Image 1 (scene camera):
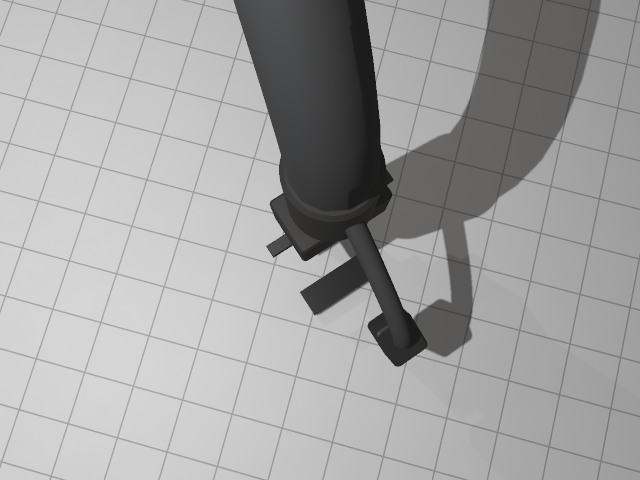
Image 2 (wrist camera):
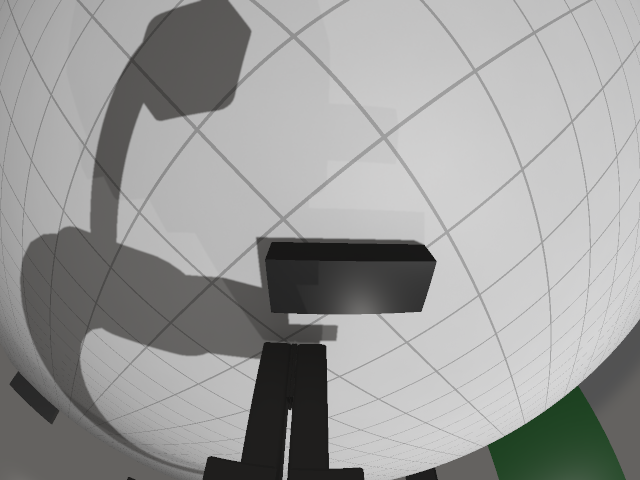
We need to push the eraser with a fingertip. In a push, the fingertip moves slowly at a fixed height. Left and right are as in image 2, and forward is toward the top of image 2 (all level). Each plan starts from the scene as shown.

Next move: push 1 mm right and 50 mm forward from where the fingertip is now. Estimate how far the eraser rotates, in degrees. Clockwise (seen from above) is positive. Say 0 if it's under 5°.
38

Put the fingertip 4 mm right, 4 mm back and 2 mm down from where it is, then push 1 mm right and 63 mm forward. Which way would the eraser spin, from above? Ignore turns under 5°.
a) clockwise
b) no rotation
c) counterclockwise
a

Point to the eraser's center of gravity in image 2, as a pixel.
[350, 279]
